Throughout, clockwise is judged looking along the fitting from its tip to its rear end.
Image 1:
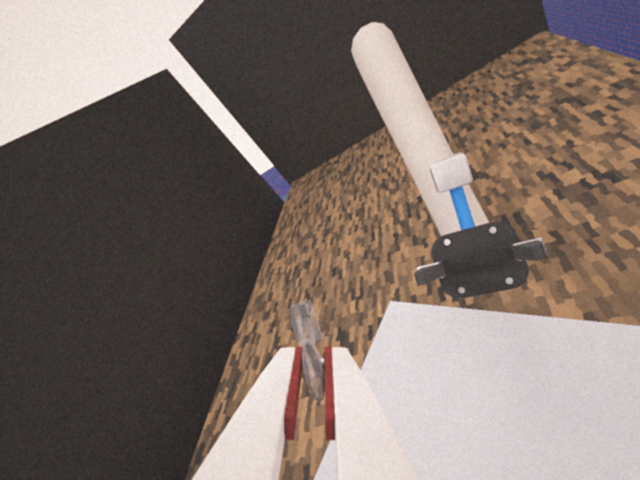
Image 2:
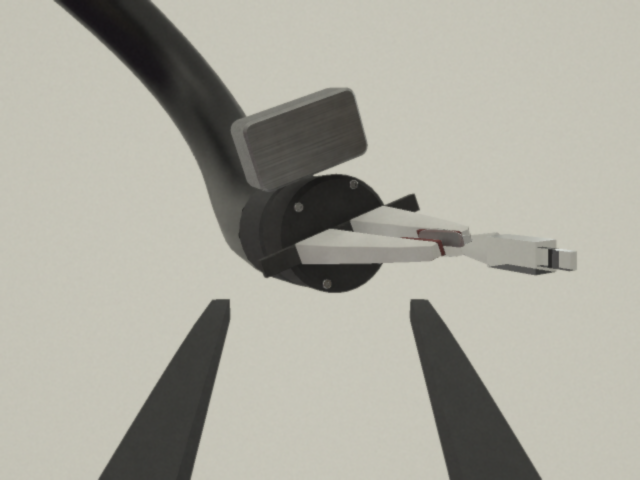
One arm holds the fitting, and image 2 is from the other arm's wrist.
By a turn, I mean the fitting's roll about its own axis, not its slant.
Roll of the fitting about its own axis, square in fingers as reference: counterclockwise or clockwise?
Clockwise
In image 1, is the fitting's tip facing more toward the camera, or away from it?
Away
